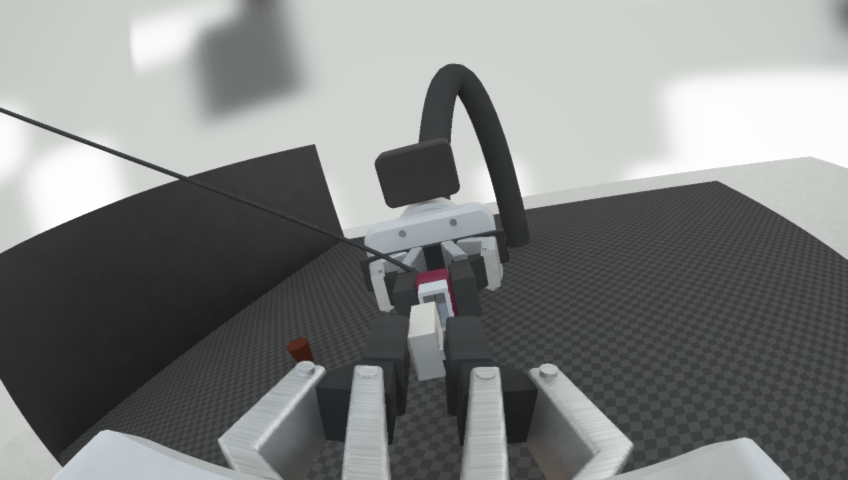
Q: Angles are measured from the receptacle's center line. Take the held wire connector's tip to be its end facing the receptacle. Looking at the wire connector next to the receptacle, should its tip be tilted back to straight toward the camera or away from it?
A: Its tip should be tilted back away from the camera.
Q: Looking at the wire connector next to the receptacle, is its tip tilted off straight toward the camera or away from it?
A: Its tip is tilted off toward the camera.
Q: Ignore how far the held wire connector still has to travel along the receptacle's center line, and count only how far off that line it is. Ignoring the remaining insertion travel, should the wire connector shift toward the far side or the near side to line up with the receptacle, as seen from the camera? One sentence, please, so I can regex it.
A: It should shift toward the far side.
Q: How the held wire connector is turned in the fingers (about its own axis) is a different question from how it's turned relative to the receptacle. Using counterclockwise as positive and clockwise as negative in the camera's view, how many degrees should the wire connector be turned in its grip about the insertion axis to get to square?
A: -14°
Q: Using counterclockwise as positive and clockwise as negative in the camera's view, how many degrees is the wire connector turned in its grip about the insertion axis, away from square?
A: +14°
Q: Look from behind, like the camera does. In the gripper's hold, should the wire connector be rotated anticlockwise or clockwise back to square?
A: It should be rotated clockwise by 14 degrees.
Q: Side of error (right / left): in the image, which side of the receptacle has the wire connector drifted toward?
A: Left
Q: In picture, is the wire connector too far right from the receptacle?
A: No
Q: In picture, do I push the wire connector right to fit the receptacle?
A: Yes
